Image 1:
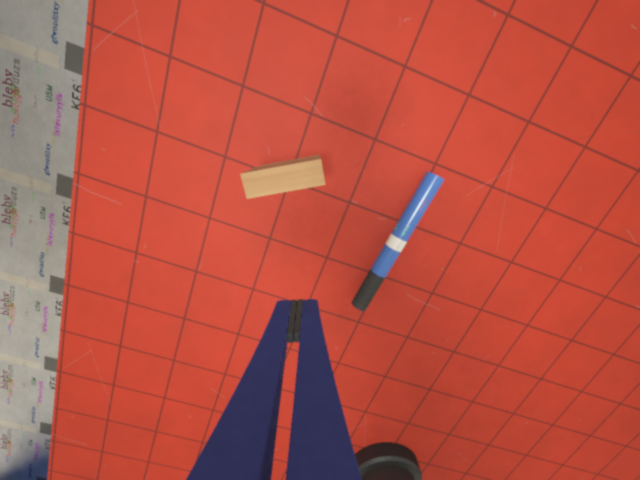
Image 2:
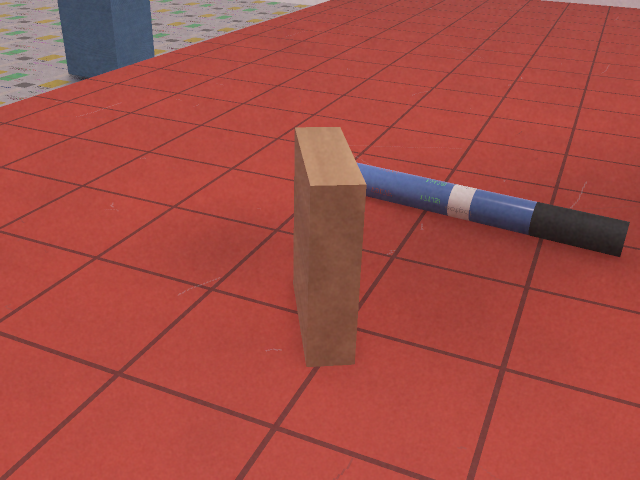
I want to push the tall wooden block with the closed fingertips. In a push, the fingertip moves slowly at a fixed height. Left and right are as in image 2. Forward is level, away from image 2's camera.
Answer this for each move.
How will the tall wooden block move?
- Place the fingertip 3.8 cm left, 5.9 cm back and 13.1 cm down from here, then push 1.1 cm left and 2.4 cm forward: It slides, and turns clockwise by about 15° (seen from above).
